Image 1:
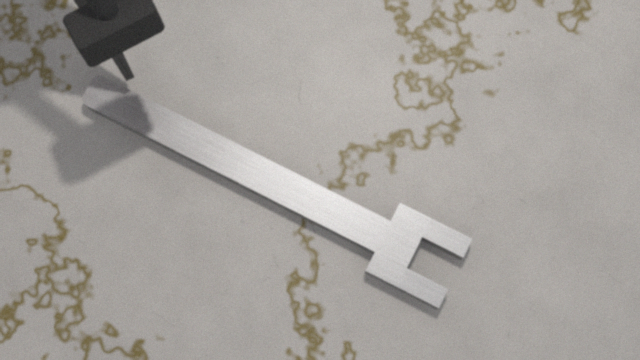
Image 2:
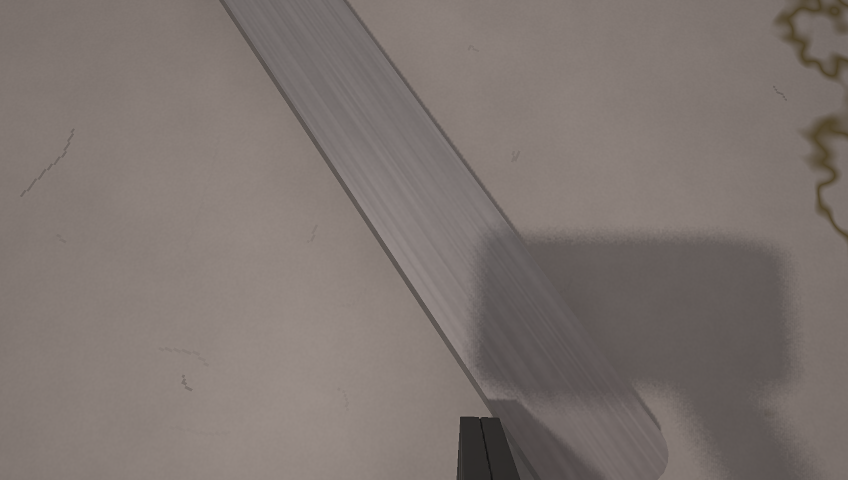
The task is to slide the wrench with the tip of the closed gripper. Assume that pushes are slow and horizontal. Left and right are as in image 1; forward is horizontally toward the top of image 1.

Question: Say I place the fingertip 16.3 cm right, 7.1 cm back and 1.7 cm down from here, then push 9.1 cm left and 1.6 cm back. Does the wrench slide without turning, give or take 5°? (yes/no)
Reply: yes
